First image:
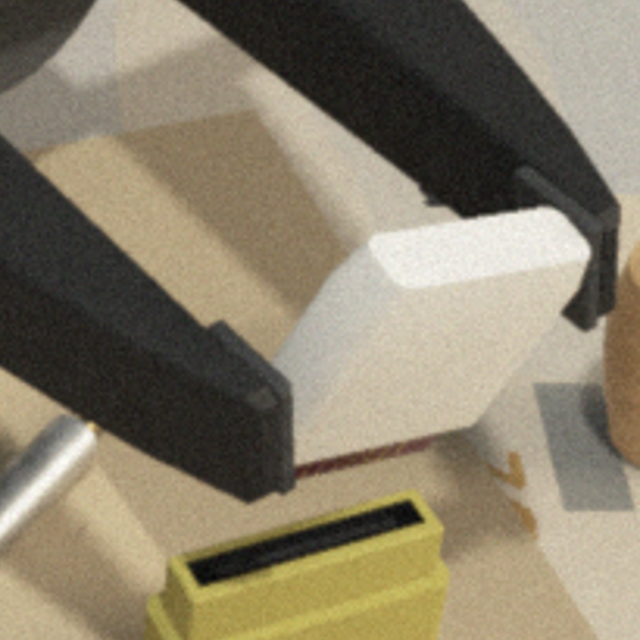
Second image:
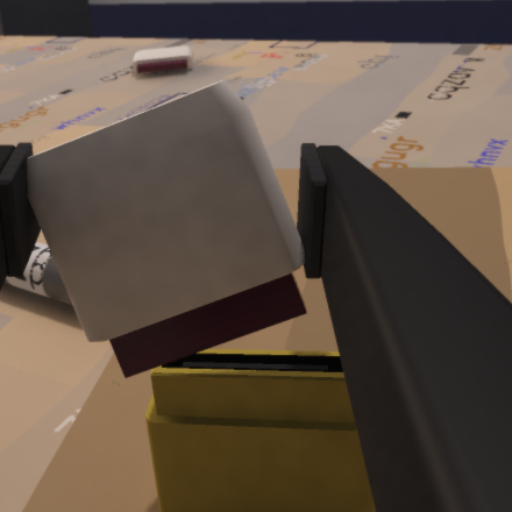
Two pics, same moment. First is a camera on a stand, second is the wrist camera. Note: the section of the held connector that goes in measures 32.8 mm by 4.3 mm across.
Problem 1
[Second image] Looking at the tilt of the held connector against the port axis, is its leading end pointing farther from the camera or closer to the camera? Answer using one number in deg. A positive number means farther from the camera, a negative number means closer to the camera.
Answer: -14

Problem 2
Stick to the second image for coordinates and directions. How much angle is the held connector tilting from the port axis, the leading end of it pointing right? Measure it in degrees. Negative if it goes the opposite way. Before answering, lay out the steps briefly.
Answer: Leading end at [215, 342]
30 mm back along its center line: [149, 179]
If it were straight, that would be at [197, 178]
The difference has a component of 49.8 px left
At about 6.15 px/mm, that's 49.8 / 6.15 = 8.1 mm
Its upper end leans asin(8.1 / 30) = 16° that way, so its leading end points right
Answer: 16

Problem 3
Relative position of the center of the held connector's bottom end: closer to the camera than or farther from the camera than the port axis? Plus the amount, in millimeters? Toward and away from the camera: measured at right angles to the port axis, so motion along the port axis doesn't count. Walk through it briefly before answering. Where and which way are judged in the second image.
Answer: The second image: leading end at [215, 342], port at [253, 362]
The first image: leading end at [328, 458], port at [306, 542]
Let g be the gap along the axis, d the offset away from the second image's camera, and s the offset to the right in the second image
s ≈ -6.2 mm
In the second image it looks 3.8 mm out along the axis: 0.82 g + 0.58 d + 0.02 s = 3.8
In the first image it looks 11.0 mm out along the axis: 0.69 g - 0.51 d - 0.51 s = 11.0
Solving: g = 8.0 mm, d = -4.5 mm
Answer: Closer, 4.5 mm

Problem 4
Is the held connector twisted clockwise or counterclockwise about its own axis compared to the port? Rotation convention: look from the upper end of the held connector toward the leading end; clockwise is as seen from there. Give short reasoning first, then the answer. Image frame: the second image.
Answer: Across its leading end, its midline runs from [127, 373] to [306, 309]
Matched to the port, that would run from [131, 366] to [306, 315]
So it's rolled about 10° counterclockwise
Answer: Counterclockwise

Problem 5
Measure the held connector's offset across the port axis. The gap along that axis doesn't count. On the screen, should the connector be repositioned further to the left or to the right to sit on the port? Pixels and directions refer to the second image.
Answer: It should be repositioned further to the right.

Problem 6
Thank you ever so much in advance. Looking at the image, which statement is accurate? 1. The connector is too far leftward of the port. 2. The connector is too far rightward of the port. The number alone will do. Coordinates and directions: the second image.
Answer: 1
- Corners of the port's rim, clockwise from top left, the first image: [183, 562], [410, 497], [427, 522], [199, 588]
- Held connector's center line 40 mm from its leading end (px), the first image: [478, 252]
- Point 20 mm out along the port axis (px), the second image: [244, 262]
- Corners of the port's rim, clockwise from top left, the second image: [166, 352], [348, 356], [348, 372], [161, 367]
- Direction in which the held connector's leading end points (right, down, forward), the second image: [0.37, 0.93, 0.07]
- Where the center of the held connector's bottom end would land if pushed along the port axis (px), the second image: [220, 381]
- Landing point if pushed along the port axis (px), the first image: [321, 502]

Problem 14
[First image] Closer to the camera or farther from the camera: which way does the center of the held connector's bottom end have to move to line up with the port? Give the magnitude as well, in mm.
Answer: Closer, 7.6 mm

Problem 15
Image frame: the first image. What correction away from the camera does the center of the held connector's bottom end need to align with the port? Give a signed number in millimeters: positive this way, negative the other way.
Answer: -7.6
